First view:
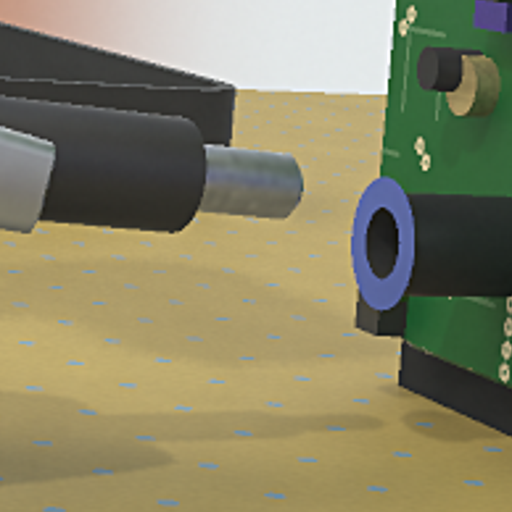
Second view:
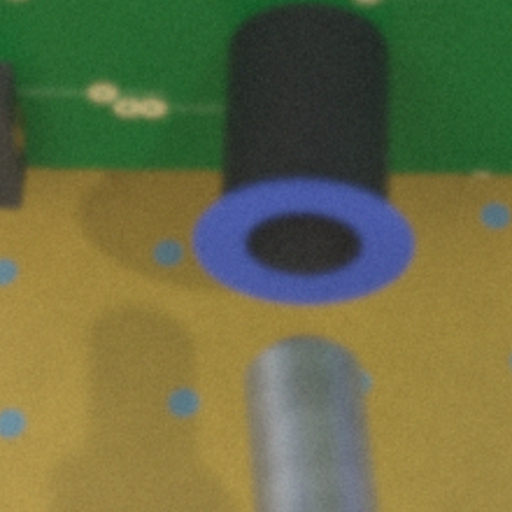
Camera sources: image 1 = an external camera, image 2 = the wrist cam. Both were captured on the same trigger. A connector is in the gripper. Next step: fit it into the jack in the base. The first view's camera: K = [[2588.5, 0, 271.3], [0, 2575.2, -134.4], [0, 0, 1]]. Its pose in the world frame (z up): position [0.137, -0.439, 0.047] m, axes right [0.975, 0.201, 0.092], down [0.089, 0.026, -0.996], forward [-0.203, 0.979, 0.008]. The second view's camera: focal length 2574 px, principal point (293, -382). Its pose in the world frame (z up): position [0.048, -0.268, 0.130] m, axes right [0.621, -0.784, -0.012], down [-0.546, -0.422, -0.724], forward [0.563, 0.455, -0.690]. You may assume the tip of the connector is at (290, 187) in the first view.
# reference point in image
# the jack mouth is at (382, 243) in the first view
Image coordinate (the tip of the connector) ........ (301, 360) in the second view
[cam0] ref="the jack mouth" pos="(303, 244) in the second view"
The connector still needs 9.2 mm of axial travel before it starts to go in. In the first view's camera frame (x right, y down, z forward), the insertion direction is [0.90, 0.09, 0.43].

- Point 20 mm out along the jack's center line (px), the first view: (165, 237)
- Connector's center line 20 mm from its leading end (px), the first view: (78, 164)
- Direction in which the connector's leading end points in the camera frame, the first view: [0.84, 0.15, 0.52]
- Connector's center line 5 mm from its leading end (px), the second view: (311, 454)
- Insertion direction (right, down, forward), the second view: [0.02, -0.69, 0.72]
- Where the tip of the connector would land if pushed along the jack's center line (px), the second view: (305, 193)
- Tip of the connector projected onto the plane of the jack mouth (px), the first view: (388, 190)

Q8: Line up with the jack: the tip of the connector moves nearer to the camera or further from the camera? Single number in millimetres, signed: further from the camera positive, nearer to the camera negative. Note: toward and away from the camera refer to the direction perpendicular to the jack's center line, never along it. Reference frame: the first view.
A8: 0.8

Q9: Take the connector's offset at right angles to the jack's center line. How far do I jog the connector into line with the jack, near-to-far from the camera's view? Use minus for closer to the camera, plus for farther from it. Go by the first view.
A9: +0.8 mm

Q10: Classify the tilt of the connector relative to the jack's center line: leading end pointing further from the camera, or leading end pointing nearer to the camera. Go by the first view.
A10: Further

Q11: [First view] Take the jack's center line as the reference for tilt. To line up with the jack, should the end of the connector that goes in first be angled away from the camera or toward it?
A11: toward

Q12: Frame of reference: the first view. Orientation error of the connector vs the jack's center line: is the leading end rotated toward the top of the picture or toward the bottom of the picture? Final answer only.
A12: Down

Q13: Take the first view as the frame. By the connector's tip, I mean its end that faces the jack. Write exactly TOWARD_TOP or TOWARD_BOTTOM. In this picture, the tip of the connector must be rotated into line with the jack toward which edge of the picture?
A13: TOWARD_TOP

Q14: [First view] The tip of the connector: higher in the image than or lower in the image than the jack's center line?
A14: Higher

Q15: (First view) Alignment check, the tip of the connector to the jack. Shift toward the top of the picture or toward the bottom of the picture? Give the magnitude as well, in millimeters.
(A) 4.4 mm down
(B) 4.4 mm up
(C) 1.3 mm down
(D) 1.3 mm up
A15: A
